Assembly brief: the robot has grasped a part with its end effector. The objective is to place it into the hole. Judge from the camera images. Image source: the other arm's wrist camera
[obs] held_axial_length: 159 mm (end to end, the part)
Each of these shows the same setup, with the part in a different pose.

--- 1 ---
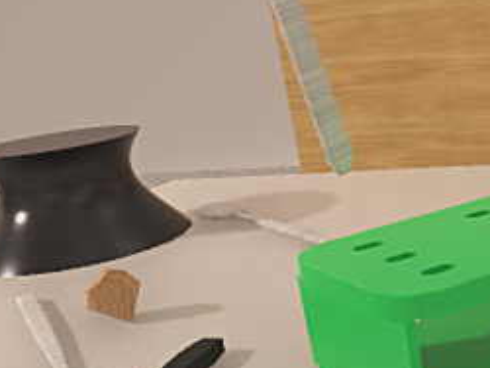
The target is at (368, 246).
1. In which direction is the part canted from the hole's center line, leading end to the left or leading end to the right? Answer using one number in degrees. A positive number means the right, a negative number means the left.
9
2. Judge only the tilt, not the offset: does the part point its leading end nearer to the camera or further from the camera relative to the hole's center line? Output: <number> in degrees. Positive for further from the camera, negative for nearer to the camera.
4
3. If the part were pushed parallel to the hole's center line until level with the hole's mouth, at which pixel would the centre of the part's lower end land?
(357, 244)

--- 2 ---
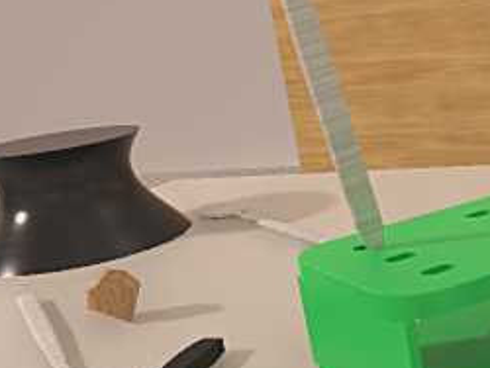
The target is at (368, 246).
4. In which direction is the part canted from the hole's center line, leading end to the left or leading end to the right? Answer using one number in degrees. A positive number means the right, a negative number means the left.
8
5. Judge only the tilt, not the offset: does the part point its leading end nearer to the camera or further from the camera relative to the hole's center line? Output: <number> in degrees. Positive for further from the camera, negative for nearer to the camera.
3
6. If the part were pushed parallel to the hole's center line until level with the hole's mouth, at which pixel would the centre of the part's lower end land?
(376, 247)

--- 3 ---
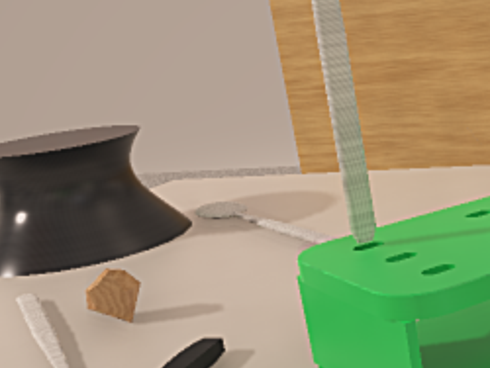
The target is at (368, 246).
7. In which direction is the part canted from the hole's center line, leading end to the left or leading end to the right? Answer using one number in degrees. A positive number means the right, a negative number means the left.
0
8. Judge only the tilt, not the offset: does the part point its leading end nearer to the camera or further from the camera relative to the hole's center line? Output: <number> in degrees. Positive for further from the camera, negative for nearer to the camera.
0
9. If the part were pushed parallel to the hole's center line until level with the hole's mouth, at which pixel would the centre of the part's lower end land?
(366, 246)

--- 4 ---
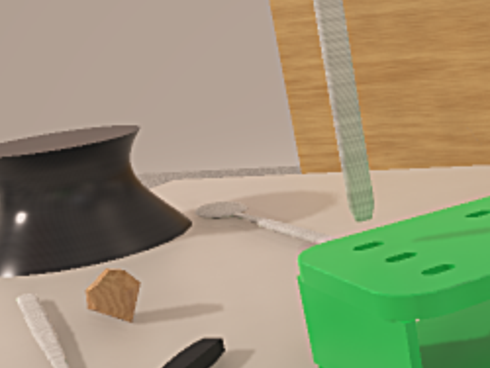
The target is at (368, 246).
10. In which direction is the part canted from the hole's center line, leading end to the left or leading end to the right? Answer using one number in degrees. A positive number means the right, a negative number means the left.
0
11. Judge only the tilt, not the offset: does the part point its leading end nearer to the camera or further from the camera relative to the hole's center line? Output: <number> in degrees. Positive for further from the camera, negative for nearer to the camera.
0
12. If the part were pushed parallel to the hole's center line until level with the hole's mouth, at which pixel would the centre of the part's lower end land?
(368, 246)

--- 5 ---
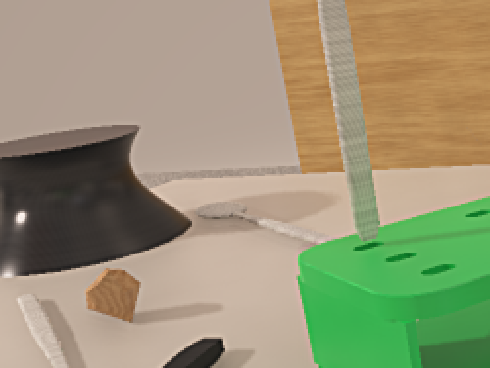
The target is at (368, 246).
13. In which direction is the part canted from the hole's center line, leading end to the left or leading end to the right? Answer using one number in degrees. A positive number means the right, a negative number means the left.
0
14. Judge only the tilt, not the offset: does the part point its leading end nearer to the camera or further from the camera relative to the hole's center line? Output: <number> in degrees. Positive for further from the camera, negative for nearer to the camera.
0
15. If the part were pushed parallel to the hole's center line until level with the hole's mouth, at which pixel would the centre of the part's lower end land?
(370, 245)

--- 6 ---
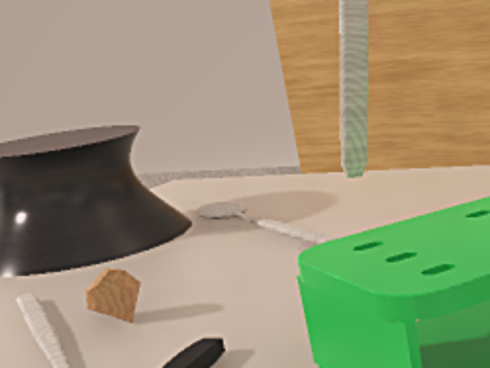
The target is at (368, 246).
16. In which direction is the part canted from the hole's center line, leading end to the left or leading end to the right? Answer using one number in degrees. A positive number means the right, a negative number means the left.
-9
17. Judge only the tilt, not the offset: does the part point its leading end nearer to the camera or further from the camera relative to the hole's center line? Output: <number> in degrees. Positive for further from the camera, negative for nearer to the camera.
5
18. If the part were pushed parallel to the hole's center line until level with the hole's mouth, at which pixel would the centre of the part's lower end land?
(365, 245)

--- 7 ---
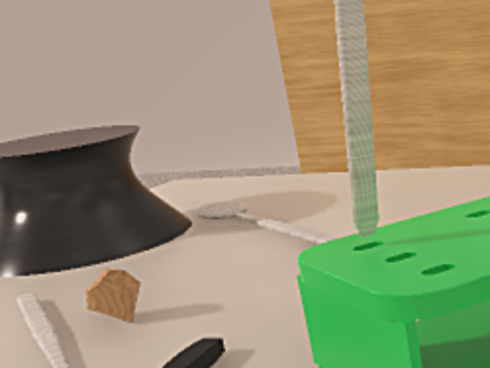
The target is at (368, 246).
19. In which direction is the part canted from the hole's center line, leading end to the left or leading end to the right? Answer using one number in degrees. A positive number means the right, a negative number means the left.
-5
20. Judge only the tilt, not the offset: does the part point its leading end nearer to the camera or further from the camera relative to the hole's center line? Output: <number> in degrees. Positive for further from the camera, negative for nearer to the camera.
6
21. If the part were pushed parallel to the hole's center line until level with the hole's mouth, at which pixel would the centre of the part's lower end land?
(369, 245)

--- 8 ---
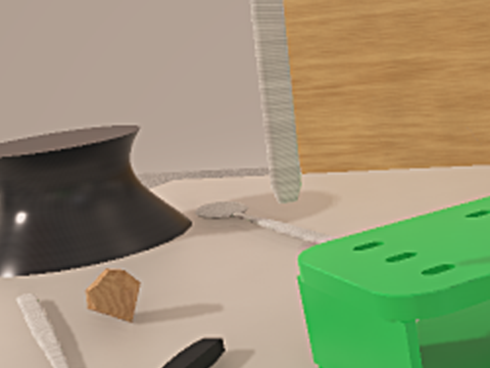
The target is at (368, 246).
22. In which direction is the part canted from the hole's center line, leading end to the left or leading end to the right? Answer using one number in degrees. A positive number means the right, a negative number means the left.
-5
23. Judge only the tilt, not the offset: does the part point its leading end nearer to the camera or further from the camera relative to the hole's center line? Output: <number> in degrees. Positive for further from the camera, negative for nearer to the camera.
-3
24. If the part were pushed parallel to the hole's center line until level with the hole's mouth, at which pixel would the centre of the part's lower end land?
(303, 283)
